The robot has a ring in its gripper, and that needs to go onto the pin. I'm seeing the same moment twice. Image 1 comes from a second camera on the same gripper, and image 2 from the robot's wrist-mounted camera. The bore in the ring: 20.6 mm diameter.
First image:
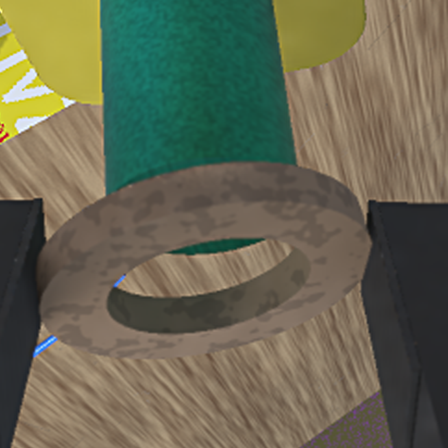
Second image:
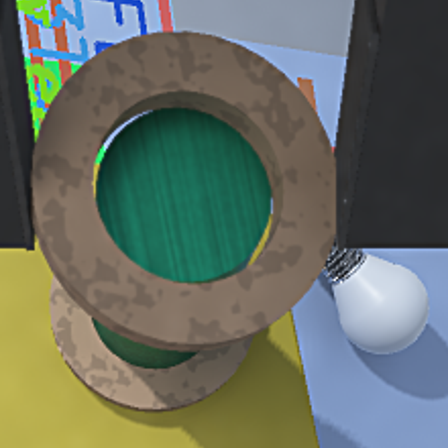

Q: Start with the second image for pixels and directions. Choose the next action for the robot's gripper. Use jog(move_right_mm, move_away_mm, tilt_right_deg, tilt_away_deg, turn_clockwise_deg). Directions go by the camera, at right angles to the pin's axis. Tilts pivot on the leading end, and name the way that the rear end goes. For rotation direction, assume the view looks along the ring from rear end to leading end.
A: jog(0.1, 2.0, -6, -2, 0)
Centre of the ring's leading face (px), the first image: [201, 250]
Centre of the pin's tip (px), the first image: [204, 209]
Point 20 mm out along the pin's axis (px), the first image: [222, 402]
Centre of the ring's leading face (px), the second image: [182, 200]
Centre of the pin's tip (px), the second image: [184, 193]
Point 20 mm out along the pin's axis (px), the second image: [203, 124]
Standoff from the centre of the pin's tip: 3.6 mm
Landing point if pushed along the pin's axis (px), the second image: [179, 210]
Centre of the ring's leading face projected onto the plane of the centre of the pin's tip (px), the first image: [199, 219]
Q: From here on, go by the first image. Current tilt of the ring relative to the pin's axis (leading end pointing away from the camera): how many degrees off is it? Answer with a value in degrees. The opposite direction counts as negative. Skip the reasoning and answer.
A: 0
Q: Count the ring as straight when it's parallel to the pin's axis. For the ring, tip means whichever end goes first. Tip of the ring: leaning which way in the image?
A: Left
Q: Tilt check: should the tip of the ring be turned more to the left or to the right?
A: right
